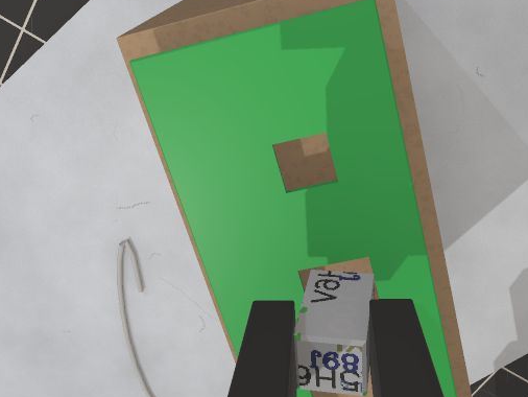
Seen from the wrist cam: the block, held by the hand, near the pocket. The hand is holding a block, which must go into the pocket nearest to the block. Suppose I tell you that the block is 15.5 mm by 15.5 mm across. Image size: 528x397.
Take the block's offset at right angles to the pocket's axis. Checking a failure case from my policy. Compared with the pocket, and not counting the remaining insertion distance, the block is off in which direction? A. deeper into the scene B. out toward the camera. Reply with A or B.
B
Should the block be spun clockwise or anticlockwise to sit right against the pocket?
anticlockwise
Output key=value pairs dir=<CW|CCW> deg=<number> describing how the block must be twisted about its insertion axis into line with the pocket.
dir=CCW deg=11.8
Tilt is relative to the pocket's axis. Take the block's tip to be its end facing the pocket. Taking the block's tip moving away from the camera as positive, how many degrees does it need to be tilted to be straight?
2.5°
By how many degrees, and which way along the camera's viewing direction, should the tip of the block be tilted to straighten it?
2.5° away from the camera
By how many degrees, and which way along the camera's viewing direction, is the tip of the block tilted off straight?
2.5° toward the camera
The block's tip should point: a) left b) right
a
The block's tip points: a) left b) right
b
